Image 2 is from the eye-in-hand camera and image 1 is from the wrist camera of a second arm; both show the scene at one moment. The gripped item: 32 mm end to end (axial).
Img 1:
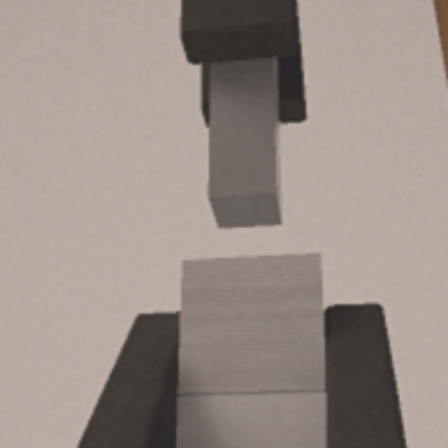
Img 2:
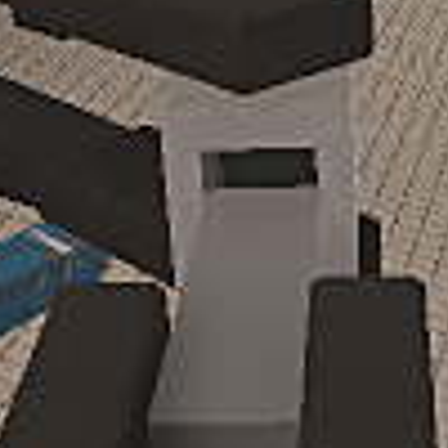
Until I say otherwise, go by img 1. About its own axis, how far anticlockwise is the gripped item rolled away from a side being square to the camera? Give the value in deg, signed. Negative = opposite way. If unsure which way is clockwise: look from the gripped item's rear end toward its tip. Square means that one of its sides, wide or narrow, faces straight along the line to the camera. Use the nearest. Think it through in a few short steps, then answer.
Across its tip, its midline runs from [213, 213] to [279, 209]
Square to the camera, that would run from [213, 211] to [279, 211]
So it's rolled about 7° clockwise
=> -7
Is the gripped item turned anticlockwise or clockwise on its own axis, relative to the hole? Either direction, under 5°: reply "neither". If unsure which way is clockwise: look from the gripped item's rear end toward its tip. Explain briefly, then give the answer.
Across its tip, its midline runs from [213, 213] to [279, 209]
Matched to the hole, that would run from [213, 213] to [279, 209]
So it's rolled about 0°
=> neither
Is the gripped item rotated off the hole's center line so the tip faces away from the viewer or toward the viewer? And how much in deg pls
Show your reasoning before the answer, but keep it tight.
Tip at [246, 211]
20 mm back along its center line: [245, 83]
If it were straight, that would be at [245, 84]
The difference has a component of 1.1 px toward the viewer
At about 4.59 px/mm, that's 1.1 / 4.59 = 0.2 mm
Its rear end leans asin(0.2 / 20) = 1° that way, so its tip points away from the viewer
=> 1° away
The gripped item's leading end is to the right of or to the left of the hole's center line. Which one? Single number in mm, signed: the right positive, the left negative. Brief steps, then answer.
Tip at [246, 211], hole at [258, 284]
Gap along the axis ≈ 10.5 mm
Pushed straight in, it lands at [246, 289]
Its miss has a component of 11.6 px to the left
Scale that way ≈ 8.63 px/mm
Offset = 11.6 / 8.63 = 1.3 mm
=> -1.3
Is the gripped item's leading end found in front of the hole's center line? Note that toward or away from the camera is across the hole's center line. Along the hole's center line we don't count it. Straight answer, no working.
no
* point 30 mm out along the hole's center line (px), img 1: [255, 81]
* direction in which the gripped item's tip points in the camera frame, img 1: [-0.01, 0.95, -0.30]
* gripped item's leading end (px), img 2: [268, 240]
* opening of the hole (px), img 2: [261, 202]
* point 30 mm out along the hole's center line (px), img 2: [232, 396]
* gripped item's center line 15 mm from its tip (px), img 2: [252, 339]
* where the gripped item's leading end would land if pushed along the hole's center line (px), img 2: [275, 184]
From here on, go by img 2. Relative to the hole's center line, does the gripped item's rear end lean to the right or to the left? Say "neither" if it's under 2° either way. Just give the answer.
neither
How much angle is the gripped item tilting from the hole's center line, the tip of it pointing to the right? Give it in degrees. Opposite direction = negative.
1
